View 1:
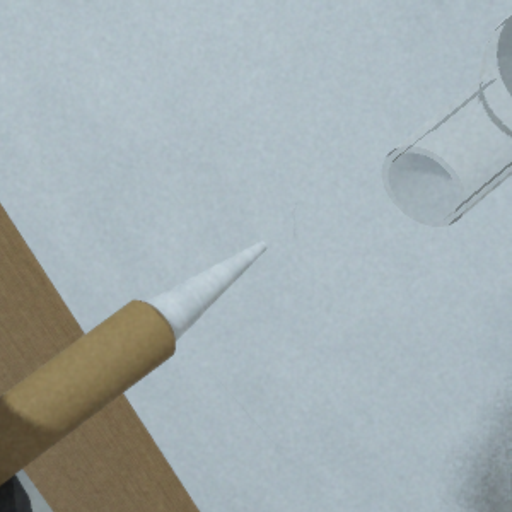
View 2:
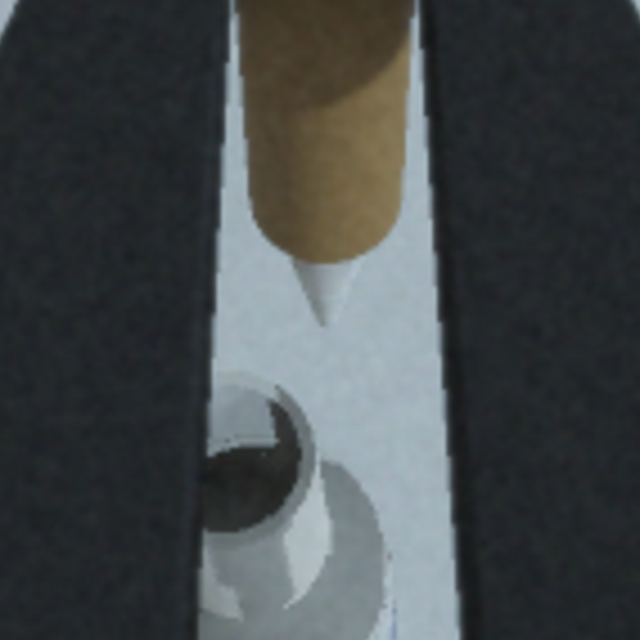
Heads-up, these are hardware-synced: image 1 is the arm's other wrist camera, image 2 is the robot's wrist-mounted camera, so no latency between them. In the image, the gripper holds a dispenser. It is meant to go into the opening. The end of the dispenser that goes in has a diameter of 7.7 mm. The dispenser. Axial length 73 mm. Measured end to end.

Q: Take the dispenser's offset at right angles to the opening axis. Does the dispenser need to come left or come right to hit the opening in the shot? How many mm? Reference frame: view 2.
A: Left, 10.0 mm
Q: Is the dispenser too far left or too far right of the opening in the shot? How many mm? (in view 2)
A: Right, 10.0 mm
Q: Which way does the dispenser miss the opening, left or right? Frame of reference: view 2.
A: right
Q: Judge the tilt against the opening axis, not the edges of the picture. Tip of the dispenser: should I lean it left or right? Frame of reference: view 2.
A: Right.
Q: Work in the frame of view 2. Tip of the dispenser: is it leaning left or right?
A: Left.
